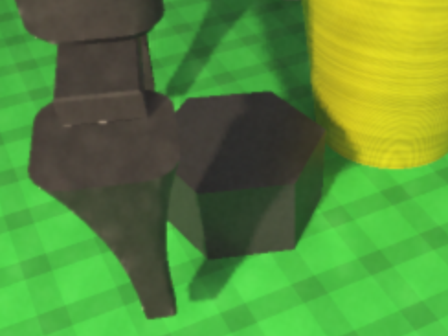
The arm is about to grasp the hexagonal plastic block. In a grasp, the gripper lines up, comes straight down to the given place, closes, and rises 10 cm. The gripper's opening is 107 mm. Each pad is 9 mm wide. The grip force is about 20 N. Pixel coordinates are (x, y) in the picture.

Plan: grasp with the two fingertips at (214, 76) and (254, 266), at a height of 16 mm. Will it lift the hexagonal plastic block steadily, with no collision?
Yes
